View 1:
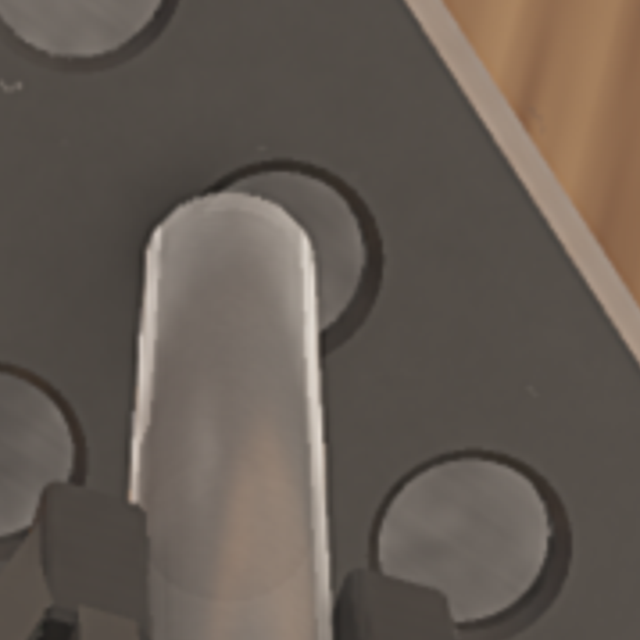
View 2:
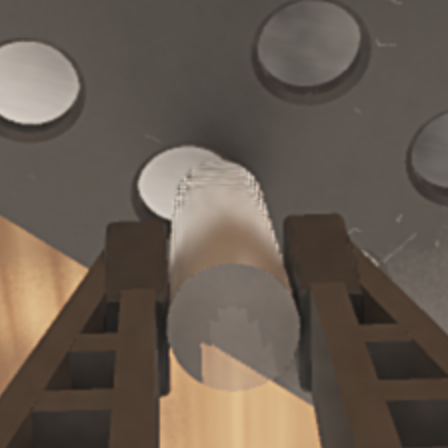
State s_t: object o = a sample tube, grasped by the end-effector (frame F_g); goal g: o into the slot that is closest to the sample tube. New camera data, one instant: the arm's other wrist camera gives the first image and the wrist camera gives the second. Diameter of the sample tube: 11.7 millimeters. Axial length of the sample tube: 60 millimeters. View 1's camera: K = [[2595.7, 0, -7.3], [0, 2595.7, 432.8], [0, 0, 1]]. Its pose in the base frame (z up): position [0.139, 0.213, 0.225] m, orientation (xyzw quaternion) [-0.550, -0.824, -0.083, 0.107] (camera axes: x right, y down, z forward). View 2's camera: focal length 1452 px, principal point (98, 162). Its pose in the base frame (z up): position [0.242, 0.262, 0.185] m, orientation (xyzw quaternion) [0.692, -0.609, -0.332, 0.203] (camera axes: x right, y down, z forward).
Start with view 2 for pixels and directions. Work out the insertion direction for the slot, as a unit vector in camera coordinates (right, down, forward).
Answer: [0.03, -0.49, 0.87]

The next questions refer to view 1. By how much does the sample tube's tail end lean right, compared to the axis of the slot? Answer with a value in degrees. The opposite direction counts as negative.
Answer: -5

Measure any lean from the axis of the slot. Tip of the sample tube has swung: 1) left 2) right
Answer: 2

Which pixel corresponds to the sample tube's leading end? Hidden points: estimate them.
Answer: (229, 261)

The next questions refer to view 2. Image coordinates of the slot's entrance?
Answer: (187, 193)

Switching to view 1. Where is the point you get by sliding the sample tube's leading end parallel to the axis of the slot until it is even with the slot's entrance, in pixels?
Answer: (224, 254)

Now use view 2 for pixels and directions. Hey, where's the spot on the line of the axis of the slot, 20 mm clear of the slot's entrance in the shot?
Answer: (191, 278)

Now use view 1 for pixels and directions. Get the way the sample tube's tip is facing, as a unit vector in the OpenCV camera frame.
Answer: [0.08, -0.52, 0.85]

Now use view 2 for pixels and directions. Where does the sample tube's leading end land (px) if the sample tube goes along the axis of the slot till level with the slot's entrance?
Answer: (217, 189)

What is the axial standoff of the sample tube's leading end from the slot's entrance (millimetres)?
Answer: 3.6

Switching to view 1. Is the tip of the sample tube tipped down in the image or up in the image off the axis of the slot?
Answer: Up

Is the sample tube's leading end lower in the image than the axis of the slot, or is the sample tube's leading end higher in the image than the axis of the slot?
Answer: Higher

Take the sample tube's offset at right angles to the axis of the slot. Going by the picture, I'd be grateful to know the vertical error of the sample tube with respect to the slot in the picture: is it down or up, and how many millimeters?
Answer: Up, 0.7 mm

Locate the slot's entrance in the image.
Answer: (278, 264)

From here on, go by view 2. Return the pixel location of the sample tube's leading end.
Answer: (218, 203)

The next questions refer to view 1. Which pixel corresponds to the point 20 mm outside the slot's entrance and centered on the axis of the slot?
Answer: (314, 309)

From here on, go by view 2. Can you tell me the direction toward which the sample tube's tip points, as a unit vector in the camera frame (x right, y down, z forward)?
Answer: [0.06, -0.15, 0.99]

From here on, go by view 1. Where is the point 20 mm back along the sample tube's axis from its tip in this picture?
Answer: (227, 410)
